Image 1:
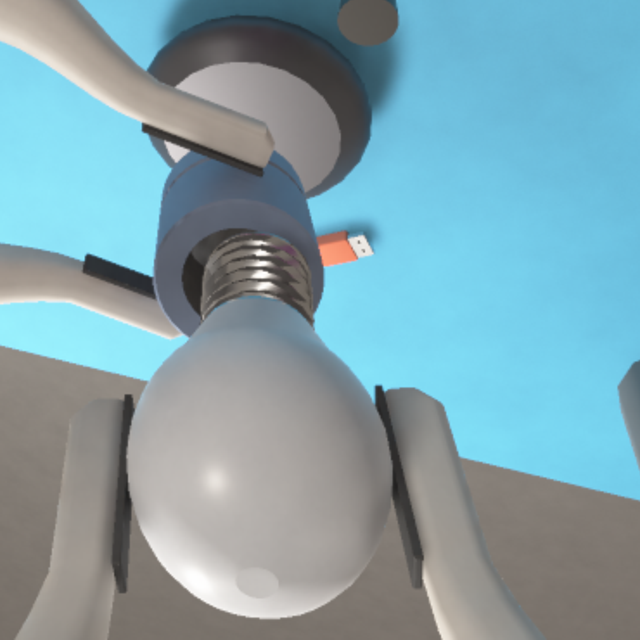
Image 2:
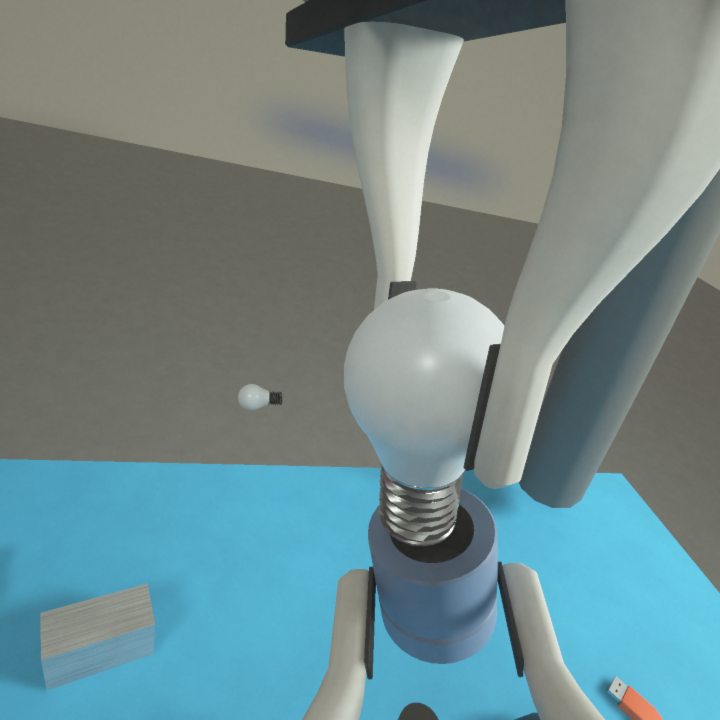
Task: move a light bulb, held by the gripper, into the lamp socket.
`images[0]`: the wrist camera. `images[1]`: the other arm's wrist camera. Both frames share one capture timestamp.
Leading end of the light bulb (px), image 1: x=257, y=273
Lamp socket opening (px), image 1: x=238, y=279
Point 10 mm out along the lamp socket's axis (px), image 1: x=241, y=322
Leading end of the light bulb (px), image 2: x=417, y=516
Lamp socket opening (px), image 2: x=431, y=527
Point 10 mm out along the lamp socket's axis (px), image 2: x=427, y=485
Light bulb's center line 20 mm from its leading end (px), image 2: x=425, y=428
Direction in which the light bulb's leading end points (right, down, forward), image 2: [-0.01, 0.86, 0.51]
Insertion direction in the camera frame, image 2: [0.13, 0.86, 0.50]
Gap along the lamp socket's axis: 1.0 mm
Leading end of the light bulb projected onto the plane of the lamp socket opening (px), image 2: x=417, y=520
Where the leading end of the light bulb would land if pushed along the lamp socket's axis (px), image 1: x=256, y=269
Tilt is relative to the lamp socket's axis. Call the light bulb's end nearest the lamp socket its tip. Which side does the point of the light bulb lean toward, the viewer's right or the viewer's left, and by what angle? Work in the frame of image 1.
The viewer's right, 4°
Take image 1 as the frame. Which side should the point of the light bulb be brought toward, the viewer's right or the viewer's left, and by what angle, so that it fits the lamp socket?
The viewer's left, 4°
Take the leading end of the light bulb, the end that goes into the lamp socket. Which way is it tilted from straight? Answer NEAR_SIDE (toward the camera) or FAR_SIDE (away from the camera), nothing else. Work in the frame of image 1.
NEAR_SIDE
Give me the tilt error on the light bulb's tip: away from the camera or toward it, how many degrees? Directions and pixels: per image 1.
Toward the camera, 7°
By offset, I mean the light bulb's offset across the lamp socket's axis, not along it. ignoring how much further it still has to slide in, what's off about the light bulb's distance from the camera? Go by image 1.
it's too close
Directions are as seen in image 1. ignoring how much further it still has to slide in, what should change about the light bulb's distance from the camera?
make it farther
